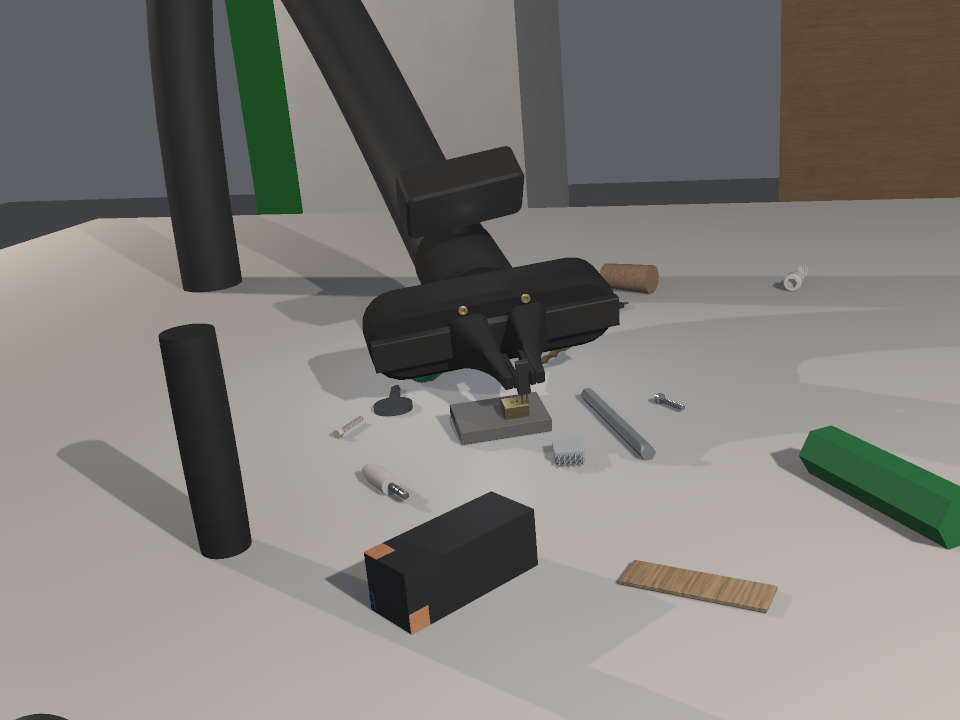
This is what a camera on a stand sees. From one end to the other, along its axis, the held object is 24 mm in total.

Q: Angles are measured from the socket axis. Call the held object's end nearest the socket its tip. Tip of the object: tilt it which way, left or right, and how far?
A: 2.3° to the left
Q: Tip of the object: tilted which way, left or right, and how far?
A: 2.3° to the right
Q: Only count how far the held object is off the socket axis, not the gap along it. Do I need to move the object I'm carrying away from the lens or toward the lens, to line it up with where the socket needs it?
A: I need to move it away from the lens.
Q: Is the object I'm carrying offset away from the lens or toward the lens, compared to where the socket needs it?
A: It's offset toward the lens.
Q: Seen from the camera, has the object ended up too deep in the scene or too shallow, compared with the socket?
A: Too shallow
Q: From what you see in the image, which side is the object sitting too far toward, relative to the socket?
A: The right
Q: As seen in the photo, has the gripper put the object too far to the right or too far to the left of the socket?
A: It has put it too far to the right.
